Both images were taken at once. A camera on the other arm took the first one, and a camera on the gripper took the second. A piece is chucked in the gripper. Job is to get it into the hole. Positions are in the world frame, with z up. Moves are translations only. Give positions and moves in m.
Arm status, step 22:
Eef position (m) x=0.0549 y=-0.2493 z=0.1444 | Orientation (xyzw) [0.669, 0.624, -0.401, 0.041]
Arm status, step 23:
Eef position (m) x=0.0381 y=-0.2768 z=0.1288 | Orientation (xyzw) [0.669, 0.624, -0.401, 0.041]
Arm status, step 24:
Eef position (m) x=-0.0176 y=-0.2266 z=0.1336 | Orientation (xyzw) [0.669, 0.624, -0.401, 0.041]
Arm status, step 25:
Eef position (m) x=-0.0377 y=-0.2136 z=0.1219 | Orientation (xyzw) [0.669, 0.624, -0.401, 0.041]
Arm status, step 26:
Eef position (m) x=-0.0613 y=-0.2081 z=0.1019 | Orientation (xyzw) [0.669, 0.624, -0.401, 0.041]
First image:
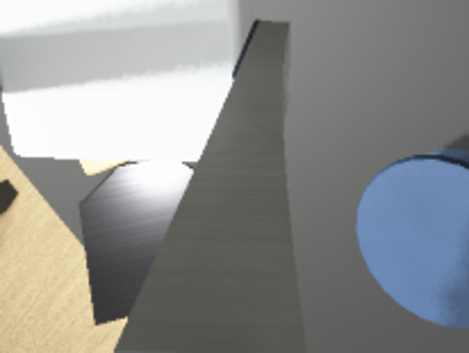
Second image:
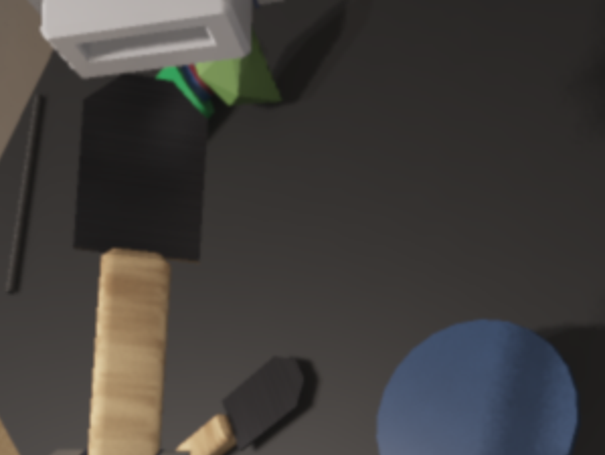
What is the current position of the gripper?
x=-0.0613 y=-0.2081 z=0.1019
